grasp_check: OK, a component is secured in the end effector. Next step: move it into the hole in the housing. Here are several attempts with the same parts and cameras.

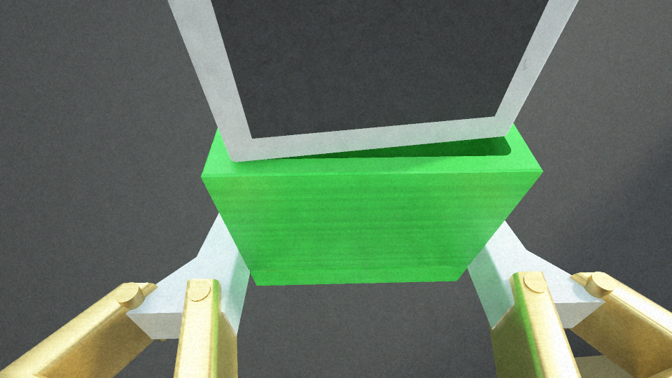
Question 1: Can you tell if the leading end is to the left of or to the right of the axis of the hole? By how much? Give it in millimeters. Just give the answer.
0.2 mm left

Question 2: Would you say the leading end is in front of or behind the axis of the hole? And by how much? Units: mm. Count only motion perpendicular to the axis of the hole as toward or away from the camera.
0.2 mm behind
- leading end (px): (368, 130)
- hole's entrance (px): (369, 136)
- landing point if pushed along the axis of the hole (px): (368, 136)

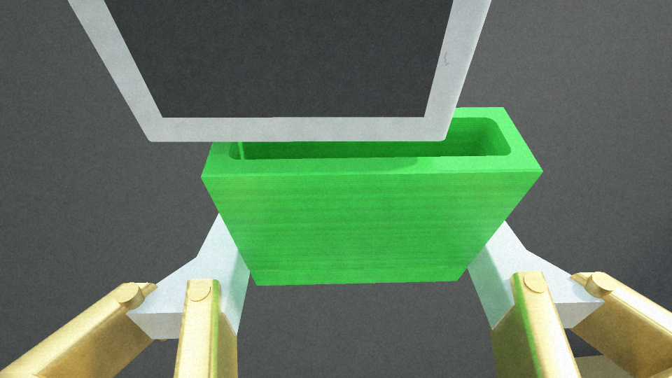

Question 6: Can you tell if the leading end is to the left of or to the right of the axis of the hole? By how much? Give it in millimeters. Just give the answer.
13.5 mm left

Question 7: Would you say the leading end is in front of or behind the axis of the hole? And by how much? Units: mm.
1.0 mm in front
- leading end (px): (298, 123)
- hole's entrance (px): (369, 136)
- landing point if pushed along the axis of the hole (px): (300, 140)

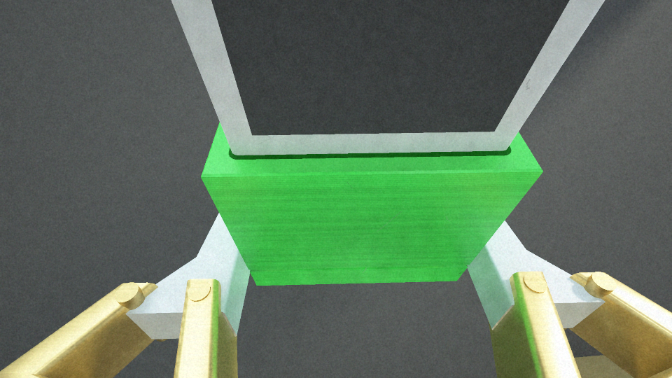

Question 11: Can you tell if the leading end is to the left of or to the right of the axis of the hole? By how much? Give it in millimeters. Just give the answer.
0.1 mm left

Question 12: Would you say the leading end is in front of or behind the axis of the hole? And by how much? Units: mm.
0.4 mm behind
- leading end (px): (368, 133)
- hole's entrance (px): (369, 136)
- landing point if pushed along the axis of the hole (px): (368, 135)

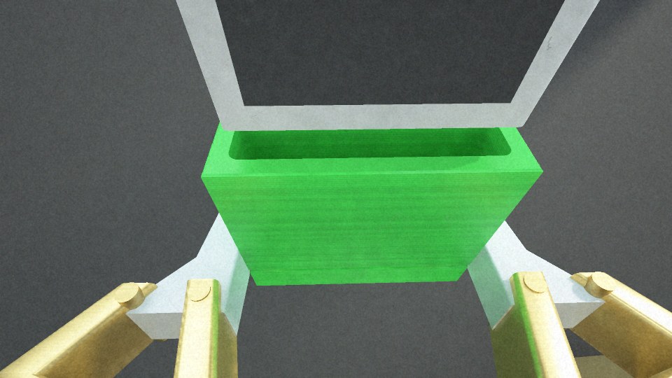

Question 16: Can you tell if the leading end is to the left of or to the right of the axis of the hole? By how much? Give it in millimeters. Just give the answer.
0.0 mm

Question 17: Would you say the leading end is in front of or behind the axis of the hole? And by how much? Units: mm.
0.0 mm
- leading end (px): (372, 110)
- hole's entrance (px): (369, 136)
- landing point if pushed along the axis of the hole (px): (369, 136)
